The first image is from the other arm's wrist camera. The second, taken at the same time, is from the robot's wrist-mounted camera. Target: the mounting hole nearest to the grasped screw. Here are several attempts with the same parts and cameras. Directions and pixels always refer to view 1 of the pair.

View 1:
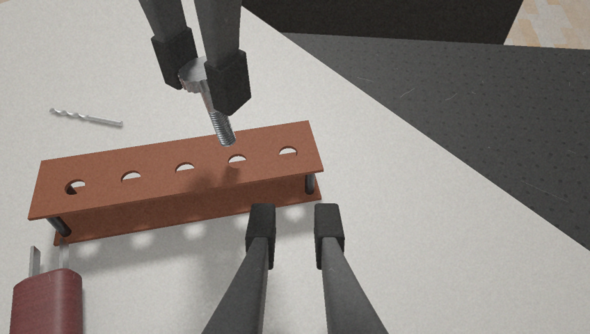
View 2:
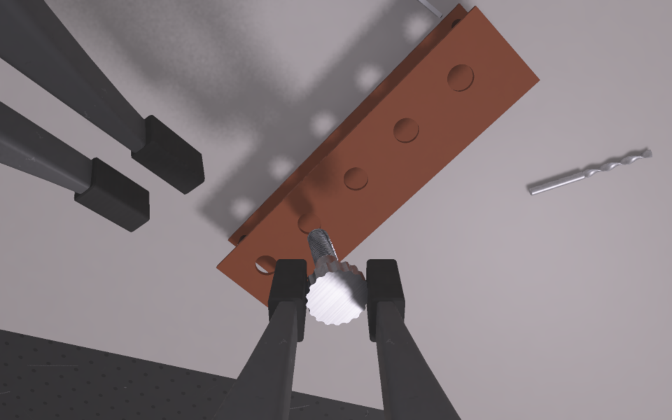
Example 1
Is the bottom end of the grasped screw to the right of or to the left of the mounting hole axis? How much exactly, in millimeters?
Left, 2.4 mm
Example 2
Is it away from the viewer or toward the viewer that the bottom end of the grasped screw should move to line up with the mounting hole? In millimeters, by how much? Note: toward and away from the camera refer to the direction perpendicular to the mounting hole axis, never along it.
Toward, 2.8 mm
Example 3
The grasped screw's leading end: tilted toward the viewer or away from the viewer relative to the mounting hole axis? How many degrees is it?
Toward, 8.0 deg
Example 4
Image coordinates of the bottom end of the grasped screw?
(228, 141)
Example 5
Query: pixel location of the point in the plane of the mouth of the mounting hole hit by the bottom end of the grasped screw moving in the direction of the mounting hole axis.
(231, 157)

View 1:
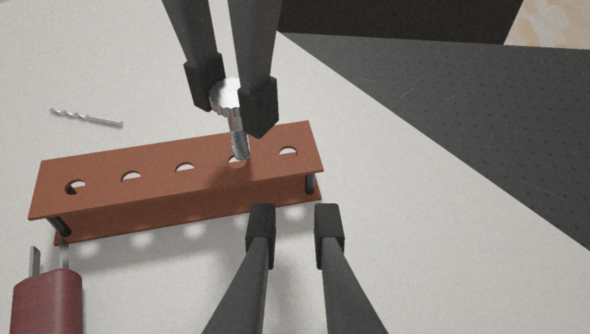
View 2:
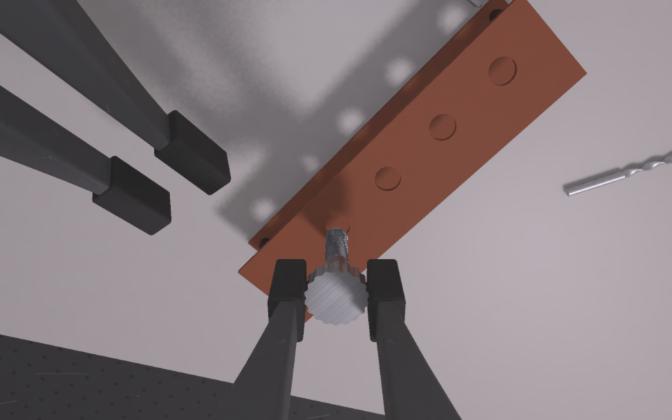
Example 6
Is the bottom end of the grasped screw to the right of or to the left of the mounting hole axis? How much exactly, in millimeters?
Right, 2.9 mm
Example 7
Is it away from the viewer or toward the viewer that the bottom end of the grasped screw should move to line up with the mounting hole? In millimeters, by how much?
Toward, 2.2 mm
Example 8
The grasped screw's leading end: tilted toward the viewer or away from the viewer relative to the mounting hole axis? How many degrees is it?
Toward, 0.4 deg
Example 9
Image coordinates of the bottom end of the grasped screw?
(242, 155)
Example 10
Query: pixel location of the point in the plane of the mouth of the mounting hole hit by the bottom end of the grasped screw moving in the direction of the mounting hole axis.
(242, 156)
